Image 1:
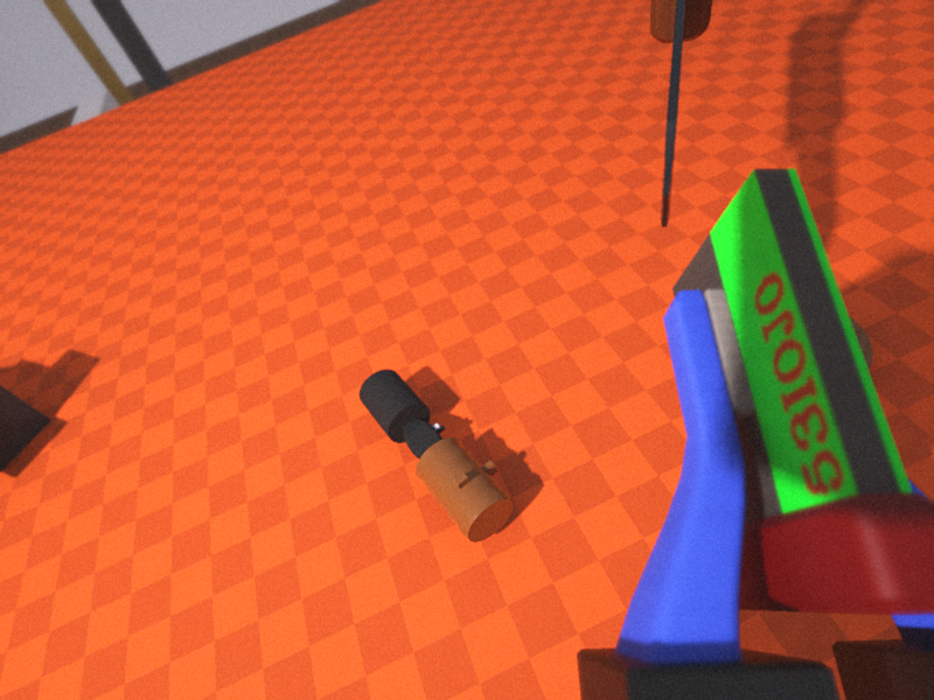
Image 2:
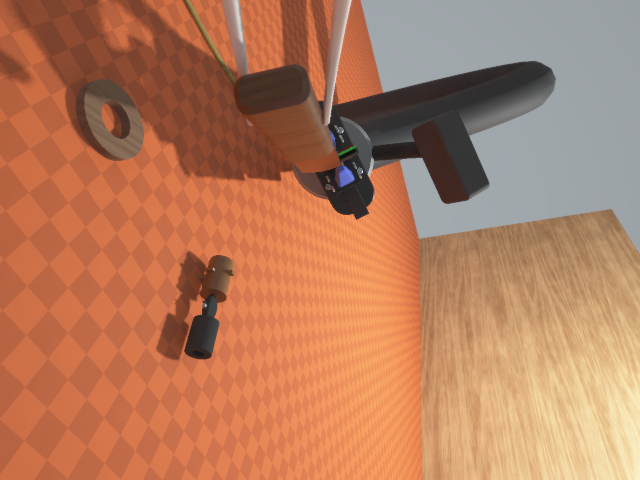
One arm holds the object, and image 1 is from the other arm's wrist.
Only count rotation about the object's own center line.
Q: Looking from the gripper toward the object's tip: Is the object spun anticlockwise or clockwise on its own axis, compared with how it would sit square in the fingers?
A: anticlockwise

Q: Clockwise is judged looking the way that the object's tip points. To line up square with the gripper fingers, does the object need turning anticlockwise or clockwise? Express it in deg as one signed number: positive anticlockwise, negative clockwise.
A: -9

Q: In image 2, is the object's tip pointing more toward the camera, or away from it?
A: away
